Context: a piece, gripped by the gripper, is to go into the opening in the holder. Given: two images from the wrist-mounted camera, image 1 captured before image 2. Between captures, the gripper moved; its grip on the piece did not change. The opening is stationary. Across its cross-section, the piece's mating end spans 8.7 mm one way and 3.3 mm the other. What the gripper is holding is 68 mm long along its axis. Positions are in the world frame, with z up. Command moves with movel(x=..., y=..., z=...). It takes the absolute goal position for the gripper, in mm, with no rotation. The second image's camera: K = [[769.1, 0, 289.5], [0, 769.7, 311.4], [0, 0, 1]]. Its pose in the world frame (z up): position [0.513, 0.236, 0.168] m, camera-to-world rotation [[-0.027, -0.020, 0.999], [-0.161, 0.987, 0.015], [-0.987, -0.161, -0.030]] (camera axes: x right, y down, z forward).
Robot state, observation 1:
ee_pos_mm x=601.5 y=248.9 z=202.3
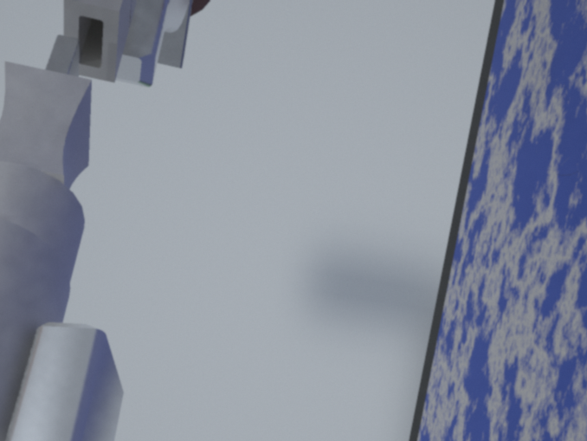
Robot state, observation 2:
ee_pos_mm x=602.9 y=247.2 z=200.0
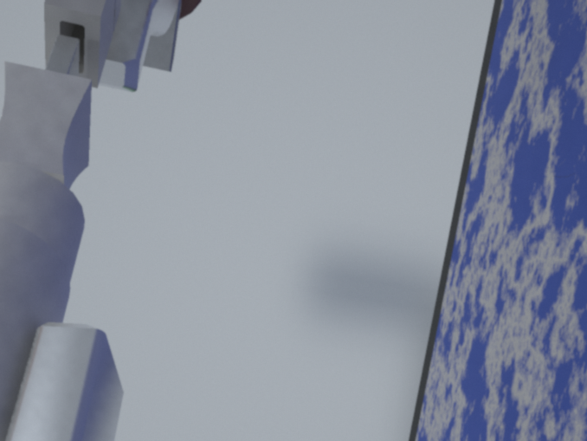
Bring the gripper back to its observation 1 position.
movel(x=601.5, y=248.9, z=202.3)
